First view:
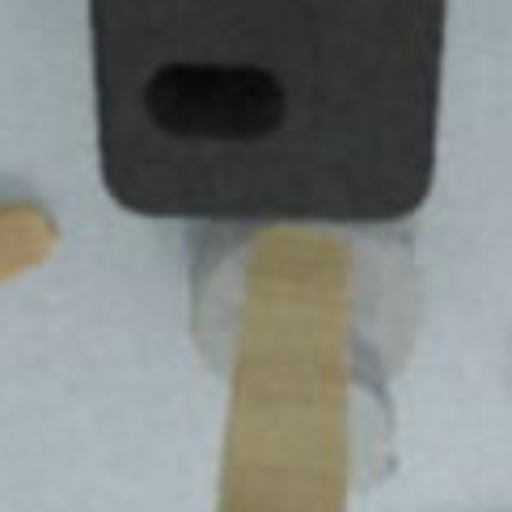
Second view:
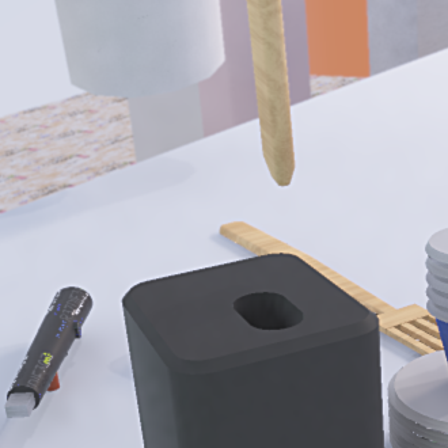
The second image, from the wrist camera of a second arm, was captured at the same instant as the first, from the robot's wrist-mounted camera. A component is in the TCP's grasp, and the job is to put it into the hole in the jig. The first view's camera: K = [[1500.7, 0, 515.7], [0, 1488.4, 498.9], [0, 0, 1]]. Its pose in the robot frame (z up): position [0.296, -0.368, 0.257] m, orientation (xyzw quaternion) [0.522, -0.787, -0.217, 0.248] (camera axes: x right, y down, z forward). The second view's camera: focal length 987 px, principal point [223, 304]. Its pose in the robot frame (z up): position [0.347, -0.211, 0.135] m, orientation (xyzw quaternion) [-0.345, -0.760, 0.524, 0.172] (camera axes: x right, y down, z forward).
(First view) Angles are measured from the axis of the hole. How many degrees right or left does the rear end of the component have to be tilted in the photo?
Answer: 5° right.
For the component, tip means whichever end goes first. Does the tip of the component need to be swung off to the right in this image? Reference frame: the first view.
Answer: No.
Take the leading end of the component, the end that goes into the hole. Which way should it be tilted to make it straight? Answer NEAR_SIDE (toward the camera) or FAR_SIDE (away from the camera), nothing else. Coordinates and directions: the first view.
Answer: NEAR_SIDE
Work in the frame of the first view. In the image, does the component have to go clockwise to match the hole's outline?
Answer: No.
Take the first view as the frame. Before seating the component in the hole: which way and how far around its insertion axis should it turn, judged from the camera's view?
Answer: counterclockwise 7°
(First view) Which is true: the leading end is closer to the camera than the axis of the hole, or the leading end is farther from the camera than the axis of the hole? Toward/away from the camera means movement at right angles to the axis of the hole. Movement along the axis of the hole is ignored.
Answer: farther
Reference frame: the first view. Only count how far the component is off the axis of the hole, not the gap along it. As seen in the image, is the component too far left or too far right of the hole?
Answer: Too far right
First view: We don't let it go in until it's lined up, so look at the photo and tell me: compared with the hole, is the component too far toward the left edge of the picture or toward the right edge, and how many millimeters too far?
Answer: Toward the right edge, 9.9 mm
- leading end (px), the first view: [302, 236]
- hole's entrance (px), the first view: [216, 102]
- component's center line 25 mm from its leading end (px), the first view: [295, 326]
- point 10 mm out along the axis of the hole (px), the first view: [217, 132]
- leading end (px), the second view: [280, 179]
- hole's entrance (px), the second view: [267, 310]
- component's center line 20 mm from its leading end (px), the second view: [270, 79]
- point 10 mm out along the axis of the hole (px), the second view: [263, 262]
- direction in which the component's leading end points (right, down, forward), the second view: [0.12, 0.87, 0.48]
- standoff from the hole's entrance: 22.0 mm
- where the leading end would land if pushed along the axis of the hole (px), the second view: [288, 283]
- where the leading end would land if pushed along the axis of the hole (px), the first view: [293, 165]
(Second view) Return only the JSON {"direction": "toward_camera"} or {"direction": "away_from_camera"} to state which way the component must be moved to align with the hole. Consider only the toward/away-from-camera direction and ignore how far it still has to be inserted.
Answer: {"direction": "toward_camera"}
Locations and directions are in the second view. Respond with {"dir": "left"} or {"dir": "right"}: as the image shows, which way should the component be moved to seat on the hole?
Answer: {"dir": "left"}
